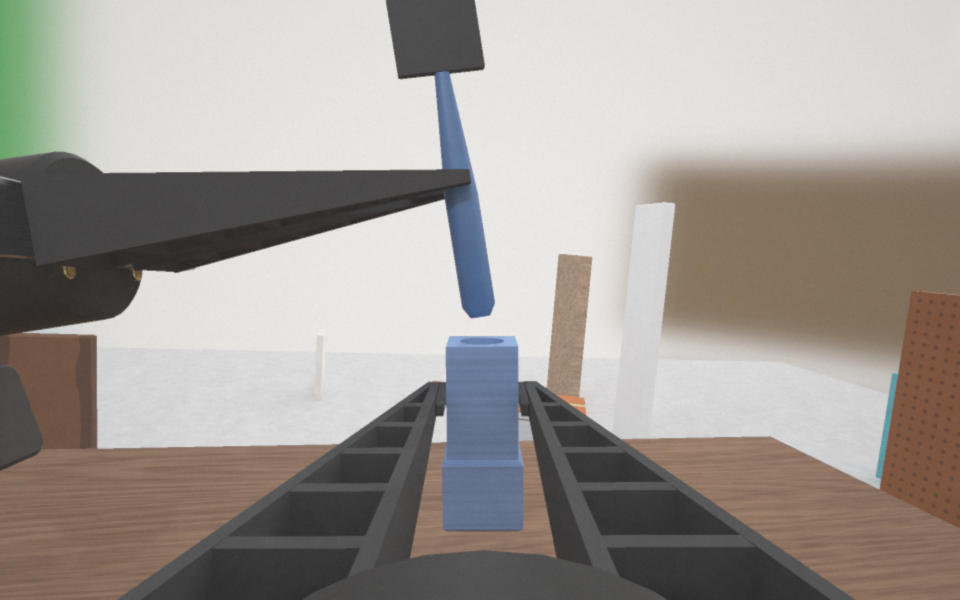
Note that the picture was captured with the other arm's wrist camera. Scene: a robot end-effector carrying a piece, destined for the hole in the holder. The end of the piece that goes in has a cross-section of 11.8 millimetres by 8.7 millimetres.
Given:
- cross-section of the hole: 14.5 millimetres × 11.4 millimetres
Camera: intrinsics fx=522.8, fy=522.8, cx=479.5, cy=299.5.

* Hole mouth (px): (482, 341)
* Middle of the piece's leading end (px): (480, 316)
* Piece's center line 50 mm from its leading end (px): (457, 173)
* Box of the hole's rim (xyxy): [460, 337, 504, 344]
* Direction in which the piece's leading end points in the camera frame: [0.16, 0.99, 0.03]
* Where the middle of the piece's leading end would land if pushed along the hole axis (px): (480, 334)
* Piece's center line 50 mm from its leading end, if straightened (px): (479, 169)
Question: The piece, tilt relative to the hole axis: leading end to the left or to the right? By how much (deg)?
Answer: Right, 9 deg
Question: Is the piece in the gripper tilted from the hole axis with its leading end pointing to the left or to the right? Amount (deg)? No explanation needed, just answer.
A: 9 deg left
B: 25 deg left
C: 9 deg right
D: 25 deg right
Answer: C
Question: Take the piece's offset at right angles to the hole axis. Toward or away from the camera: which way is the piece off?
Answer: Away from the camera
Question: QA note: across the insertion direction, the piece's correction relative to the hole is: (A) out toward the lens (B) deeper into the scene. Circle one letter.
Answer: A
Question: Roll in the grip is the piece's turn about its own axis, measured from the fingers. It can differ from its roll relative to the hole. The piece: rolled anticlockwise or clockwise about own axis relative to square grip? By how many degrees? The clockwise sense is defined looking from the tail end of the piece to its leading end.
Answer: Anticlockwise, 3 deg
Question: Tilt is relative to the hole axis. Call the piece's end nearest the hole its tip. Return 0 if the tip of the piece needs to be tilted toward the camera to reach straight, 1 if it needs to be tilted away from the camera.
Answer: 1
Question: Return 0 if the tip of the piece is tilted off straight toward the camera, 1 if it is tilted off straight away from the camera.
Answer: 0
